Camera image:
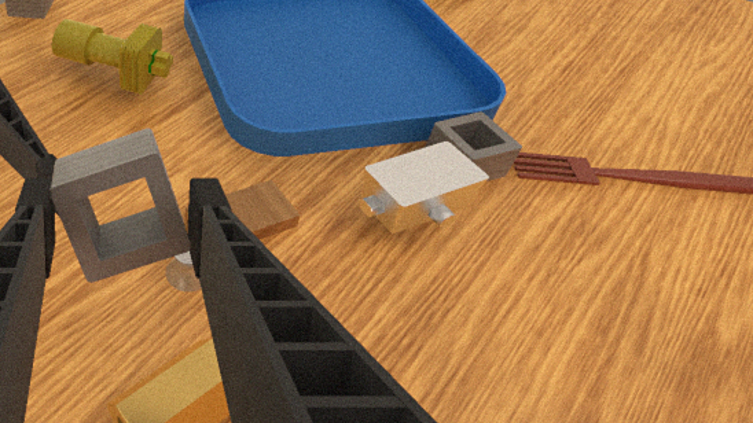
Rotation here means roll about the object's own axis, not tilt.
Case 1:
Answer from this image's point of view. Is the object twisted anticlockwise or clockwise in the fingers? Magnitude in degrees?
Anticlockwise, 20 degrees
